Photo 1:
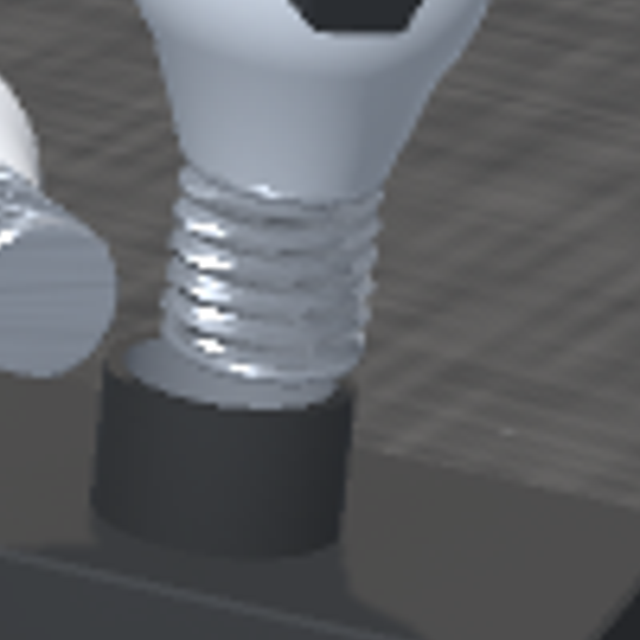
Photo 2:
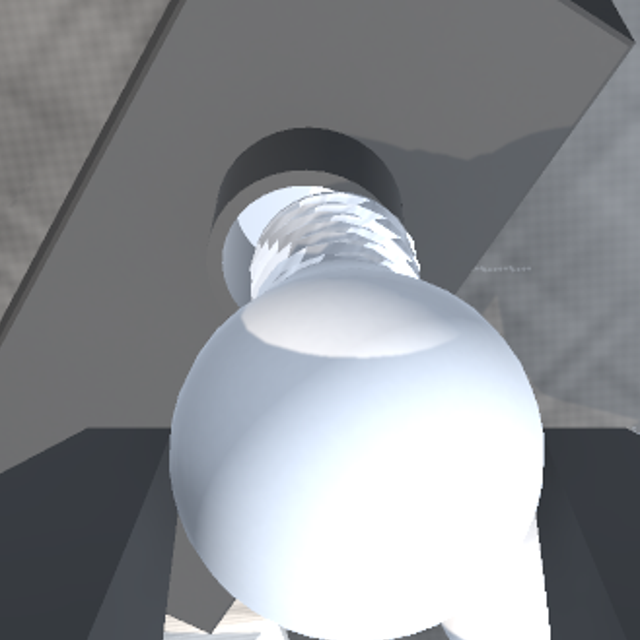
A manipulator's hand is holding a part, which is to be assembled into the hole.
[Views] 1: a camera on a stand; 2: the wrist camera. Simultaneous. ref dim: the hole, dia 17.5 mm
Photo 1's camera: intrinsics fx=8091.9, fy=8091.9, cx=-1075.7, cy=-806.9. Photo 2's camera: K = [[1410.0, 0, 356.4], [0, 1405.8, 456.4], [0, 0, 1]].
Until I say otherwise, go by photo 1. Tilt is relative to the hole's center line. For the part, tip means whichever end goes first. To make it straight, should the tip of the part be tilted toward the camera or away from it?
The tip should be tilted 4° toward the camera.
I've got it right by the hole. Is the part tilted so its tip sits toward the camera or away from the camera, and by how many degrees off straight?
Tip away from the camera, 4°
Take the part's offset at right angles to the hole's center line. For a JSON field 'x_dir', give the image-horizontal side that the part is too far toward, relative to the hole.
right
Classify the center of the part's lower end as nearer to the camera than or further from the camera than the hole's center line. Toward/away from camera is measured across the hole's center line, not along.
nearer
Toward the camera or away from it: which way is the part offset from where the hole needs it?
Toward
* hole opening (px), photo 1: (230, 371)
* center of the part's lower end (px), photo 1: (260, 347)
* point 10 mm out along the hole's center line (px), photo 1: (242, 255)
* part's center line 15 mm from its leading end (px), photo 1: (281, 177)
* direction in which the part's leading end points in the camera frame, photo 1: [-0.07, 0.96, 0.26]
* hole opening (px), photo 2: (306, 264)
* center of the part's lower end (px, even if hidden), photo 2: (333, 265)
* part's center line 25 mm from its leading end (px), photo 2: (348, 388)
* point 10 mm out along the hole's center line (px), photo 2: (303, 308)
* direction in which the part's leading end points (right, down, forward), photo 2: [-0.07, -0.54, 0.84]
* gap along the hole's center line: 3 mm
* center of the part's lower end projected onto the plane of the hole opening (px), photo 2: (334, 252)
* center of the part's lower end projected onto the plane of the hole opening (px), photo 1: (256, 384)
